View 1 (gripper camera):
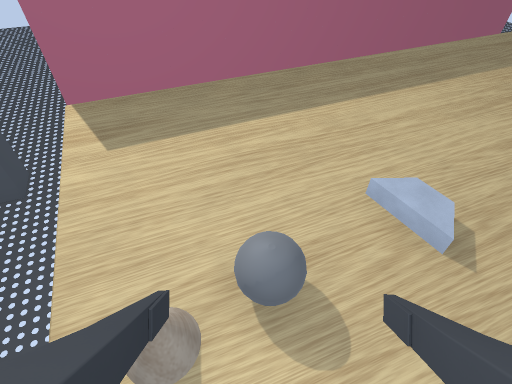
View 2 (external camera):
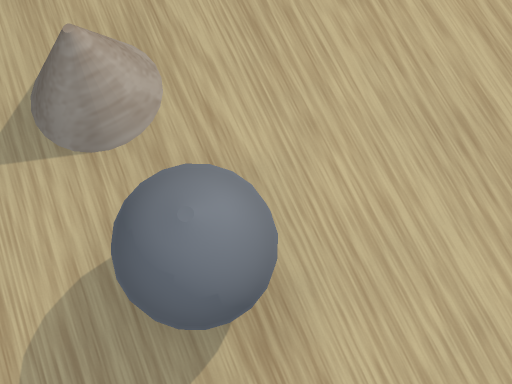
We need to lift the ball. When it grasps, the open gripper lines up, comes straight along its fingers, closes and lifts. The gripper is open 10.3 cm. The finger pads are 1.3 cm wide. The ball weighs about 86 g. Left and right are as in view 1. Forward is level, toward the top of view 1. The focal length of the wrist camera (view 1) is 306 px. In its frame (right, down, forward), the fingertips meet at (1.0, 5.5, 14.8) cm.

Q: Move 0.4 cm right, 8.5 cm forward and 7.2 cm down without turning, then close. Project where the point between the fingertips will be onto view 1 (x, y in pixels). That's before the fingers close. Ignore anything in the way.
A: (271, 246)

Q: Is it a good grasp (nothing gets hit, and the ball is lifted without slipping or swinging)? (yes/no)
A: no

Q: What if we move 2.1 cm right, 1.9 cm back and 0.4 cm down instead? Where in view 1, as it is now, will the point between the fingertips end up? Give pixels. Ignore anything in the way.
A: (324, 350)

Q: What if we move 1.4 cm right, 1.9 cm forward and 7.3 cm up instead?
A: (323, 162)

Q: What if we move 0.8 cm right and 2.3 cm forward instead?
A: (289, 263)

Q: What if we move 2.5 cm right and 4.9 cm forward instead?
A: (314, 225)

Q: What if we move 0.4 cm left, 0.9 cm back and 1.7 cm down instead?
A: (266, 339)

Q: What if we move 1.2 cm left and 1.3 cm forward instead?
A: (252, 280)

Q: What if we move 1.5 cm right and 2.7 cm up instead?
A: (314, 277)

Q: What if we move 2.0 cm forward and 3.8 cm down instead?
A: (271, 301)
